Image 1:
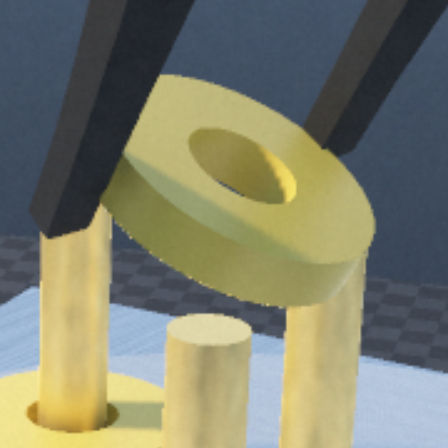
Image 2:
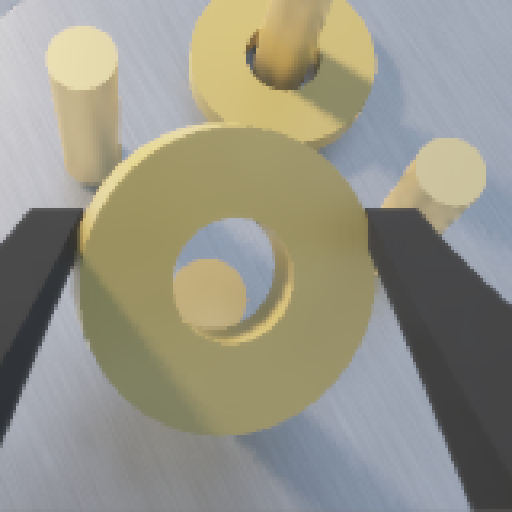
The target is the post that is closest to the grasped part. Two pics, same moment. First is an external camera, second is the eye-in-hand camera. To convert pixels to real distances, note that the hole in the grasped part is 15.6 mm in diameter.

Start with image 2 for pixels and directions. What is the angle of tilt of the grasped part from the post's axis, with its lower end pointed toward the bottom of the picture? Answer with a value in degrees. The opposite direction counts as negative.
-24

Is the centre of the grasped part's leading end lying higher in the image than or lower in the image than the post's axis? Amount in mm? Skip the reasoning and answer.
0 mm

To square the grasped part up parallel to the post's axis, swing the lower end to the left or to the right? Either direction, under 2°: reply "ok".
right

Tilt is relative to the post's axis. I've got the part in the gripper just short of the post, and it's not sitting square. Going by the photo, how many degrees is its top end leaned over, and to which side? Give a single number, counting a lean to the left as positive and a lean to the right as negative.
-12°
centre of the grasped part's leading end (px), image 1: [216, 210]
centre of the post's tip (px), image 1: [209, 329]
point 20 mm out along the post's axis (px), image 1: [215, 186]
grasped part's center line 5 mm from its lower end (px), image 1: [233, 180]
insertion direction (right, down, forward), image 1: [-0.01, 0.94, 0.34]
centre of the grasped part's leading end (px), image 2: [217, 269]
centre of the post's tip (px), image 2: [208, 297]
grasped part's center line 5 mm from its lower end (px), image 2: [228, 276]
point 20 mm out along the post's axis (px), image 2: [218, 262]
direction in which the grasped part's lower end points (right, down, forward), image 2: [-0.27, 0.00, 0.96]
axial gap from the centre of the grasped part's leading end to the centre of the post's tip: 17 mm
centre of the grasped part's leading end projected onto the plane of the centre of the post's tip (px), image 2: [209, 297]
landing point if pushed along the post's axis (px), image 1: [210, 329]
